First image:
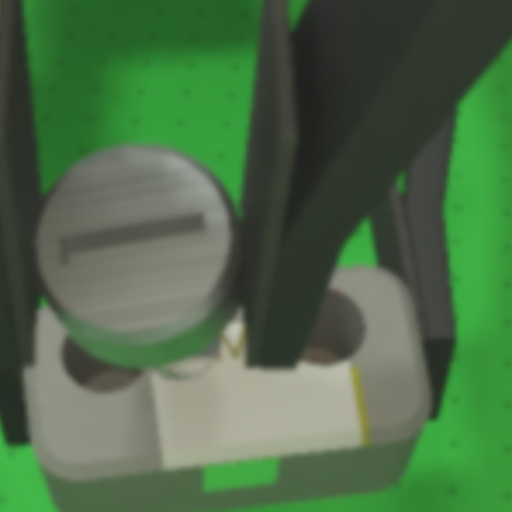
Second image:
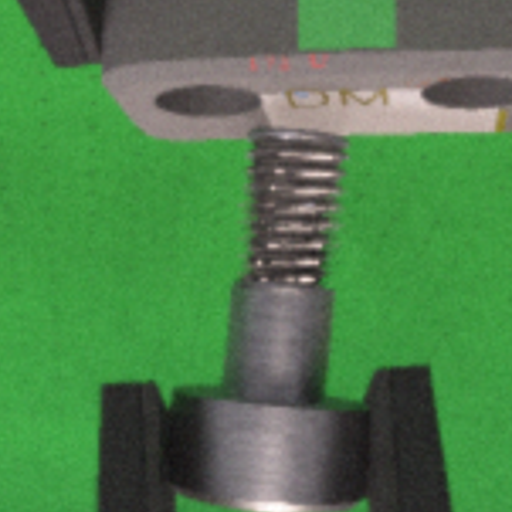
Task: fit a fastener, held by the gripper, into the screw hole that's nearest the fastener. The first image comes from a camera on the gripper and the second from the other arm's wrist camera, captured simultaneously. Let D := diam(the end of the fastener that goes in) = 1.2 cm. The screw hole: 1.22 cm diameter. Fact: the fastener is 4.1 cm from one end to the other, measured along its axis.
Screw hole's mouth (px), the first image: (105, 352)
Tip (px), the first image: (179, 339)
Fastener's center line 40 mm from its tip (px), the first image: (133, 240)
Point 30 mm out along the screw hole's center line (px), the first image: (86, 246)
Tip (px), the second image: (299, 134)
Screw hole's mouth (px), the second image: (208, 101)
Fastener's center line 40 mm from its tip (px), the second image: (264, 490)
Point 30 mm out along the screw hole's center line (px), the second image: (207, 368)
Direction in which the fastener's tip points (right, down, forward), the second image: [0.10, -0.99, -0.08]
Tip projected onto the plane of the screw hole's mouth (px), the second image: (299, 101)
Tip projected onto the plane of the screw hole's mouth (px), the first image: (180, 351)

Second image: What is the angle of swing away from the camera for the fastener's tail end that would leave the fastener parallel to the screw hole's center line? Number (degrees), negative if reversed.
-9.6

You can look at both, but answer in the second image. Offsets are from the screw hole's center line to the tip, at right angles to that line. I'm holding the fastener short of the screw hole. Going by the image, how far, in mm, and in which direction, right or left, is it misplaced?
10.1 mm, right

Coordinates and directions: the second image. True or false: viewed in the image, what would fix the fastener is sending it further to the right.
False

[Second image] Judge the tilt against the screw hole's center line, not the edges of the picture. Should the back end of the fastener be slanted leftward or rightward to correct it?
It should be slanted rightward.
